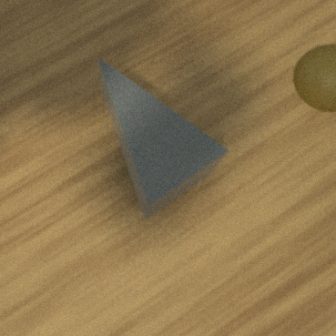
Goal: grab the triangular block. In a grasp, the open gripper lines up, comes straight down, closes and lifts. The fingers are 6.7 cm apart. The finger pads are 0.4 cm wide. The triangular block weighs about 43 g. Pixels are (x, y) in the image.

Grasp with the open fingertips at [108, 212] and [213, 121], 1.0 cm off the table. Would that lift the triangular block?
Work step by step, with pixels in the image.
Way in: clear.
The fingers overlap it by 2.5 cm from their tips.
Width at the pads: 3.3 cm
Once gripped, the pads press on it about 15° from head-on.
Weight: about 43 g
Center of mass: [154, 148], 0.7 cm horizontally from the middle of where it's gripped
The pads can hold that.
Answer: Yes.
